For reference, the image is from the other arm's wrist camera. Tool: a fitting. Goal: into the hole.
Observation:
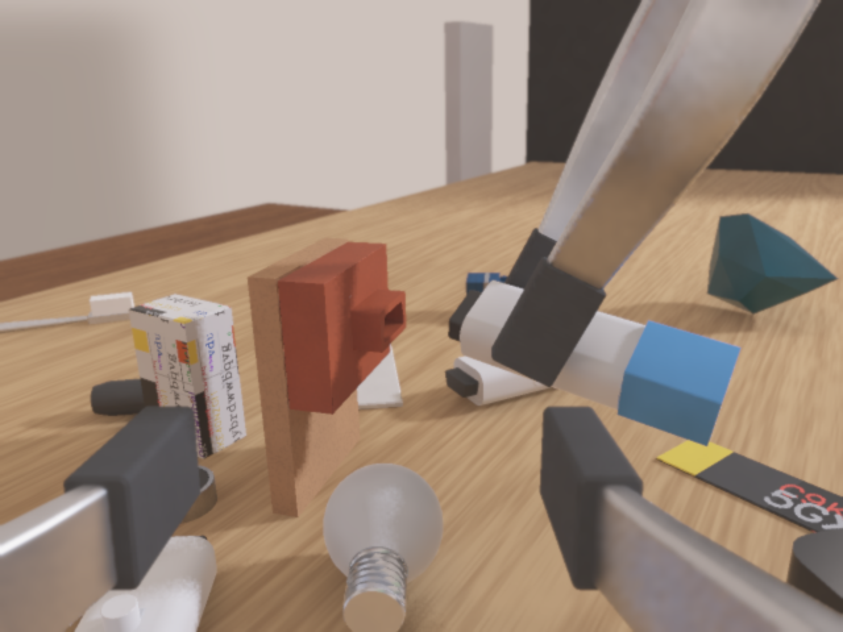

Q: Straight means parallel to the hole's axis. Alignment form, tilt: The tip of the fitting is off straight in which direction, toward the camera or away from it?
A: The tip is off straight by 8.7° away from the camera.
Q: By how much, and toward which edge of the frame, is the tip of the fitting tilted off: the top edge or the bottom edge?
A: 12.9° toward the top edge
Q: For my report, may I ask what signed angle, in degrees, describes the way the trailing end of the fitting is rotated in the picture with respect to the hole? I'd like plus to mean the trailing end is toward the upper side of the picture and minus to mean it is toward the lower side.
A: -12.9°
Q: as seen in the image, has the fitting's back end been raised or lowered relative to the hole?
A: it's been lowered.
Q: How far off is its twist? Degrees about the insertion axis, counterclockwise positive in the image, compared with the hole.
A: +26.3
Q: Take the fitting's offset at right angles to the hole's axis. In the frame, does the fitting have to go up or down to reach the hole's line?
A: It has to go down in the frame.
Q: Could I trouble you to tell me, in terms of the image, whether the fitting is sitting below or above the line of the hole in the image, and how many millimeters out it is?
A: Above, 4.2 mm
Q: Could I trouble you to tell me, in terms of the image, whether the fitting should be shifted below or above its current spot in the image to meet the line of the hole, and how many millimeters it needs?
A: Below, 4.2 mm
